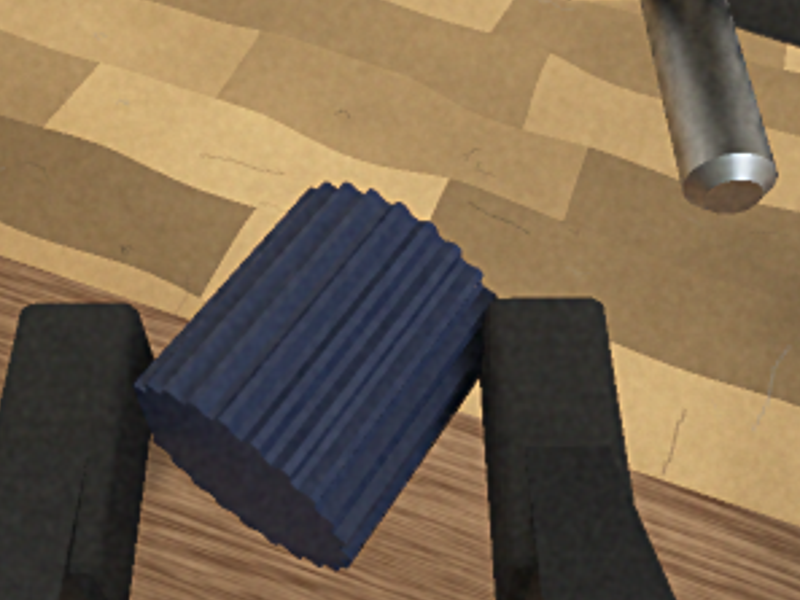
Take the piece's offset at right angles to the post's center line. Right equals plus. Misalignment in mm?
-30.9 mm
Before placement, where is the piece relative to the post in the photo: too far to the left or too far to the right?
It's too far to the left.
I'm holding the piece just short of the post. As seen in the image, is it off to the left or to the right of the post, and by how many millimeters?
To the left, 30.9 mm
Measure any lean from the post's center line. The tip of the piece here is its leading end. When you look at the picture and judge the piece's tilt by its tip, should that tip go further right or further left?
The tip should go further left.
